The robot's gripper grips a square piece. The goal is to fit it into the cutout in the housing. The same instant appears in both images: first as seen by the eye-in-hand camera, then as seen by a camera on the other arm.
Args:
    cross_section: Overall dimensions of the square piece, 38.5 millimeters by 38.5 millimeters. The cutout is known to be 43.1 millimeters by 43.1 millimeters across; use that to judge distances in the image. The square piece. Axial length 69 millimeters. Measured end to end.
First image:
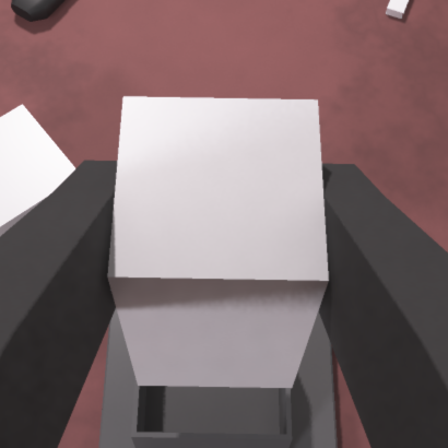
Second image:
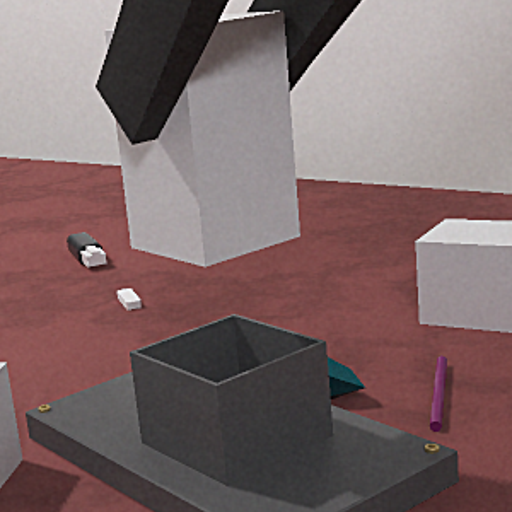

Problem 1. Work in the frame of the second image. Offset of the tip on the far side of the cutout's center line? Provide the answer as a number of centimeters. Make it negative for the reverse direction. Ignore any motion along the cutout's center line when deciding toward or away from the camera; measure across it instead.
0.14
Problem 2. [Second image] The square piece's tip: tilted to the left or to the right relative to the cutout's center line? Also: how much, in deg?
0 degrees
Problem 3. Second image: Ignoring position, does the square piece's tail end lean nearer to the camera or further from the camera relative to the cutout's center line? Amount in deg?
0 degrees
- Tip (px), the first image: (215, 313)
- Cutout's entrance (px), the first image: (212, 359)
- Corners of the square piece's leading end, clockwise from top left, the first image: (146, 245), (287, 247), (291, 388), (137, 385)
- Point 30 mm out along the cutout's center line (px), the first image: (213, 325)
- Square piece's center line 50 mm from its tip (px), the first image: (218, 228)
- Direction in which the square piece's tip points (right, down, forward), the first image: [0.00, 0.49, 0.87]
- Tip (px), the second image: (214, 242)
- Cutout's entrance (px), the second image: (226, 346)
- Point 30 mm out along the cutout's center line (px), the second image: (216, 259)
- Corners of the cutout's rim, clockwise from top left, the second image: (135, 351), (233, 315), (319, 341), (216, 383)
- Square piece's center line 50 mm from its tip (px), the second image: (198, 85)
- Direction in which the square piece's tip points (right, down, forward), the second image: [0.12, 0.95, 0.29]
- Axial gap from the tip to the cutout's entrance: 3.53 cm
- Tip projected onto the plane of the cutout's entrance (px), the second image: (225, 345)
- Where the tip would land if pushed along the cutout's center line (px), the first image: (215, 355)
